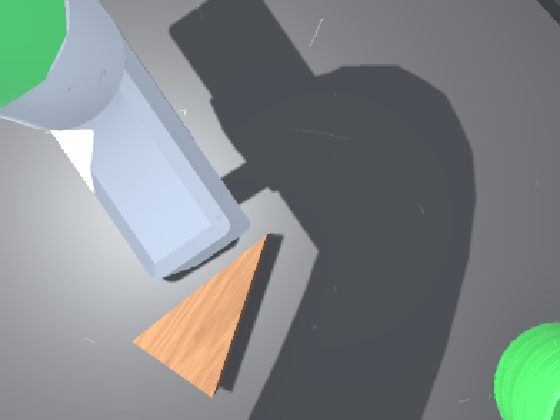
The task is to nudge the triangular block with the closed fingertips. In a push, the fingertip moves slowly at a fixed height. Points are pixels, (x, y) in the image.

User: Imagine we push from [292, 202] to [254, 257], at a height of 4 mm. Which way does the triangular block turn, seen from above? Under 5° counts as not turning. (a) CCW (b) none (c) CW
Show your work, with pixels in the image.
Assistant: In the image, it goes mostly down.
The center of mass is at [207, 321].
The push's line passes through the center of mass.
Pushing down, through the center of mass, slides it with almost no turn.
Answer: b
